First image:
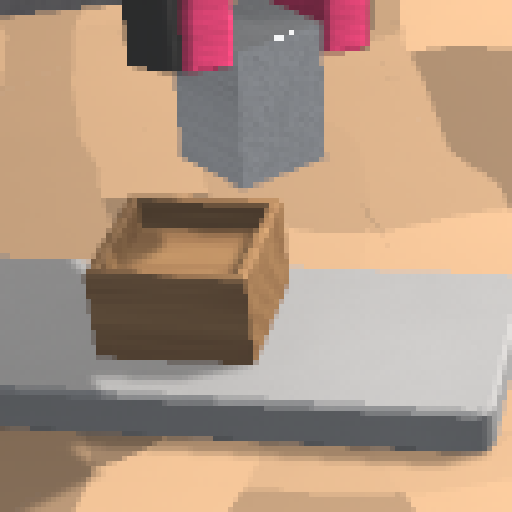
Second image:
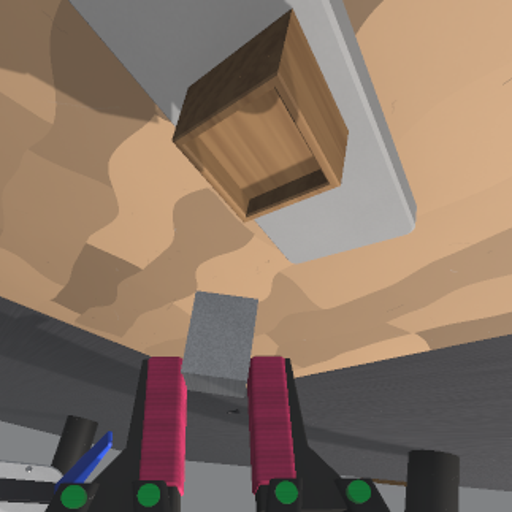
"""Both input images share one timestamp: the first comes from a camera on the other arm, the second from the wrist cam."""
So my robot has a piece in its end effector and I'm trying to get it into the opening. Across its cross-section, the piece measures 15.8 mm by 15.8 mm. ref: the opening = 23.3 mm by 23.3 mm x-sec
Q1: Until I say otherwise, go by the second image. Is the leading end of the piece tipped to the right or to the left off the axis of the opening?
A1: Left
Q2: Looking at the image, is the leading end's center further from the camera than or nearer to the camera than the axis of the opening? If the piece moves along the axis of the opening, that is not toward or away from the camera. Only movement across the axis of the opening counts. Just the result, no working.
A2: Further
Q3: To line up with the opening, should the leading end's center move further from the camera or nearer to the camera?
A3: Nearer
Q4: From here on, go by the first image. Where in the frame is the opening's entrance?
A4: (184, 234)
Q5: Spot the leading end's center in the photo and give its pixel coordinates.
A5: (253, 157)
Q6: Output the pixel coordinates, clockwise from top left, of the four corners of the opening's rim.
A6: (137, 199), (267, 203), (235, 271), (99, 266)
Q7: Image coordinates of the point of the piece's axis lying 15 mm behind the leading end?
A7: (248, 65)
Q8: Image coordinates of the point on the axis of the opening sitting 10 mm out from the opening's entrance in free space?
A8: (178, 181)
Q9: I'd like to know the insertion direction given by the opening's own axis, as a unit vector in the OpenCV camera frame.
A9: [0.09, 0.81, 0.57]
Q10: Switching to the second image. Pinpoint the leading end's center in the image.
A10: (227, 309)
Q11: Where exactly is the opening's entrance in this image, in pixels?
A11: (257, 164)
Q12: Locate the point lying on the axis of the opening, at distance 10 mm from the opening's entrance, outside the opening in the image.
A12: (248, 201)
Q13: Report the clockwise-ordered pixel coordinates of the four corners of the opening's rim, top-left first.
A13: (184, 145), (273, 89), (327, 183), (245, 216)
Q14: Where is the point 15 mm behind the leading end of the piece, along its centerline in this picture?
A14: (218, 361)
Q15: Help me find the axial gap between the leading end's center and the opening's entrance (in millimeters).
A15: 23
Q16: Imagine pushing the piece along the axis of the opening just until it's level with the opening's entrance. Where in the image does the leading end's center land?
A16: (243, 237)
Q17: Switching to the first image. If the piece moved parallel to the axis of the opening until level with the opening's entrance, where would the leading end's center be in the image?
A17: (266, 290)
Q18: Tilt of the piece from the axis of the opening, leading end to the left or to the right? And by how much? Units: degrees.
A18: 3° left
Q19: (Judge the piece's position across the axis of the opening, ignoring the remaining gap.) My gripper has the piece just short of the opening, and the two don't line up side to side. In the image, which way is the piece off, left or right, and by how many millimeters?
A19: Right, 12 mm
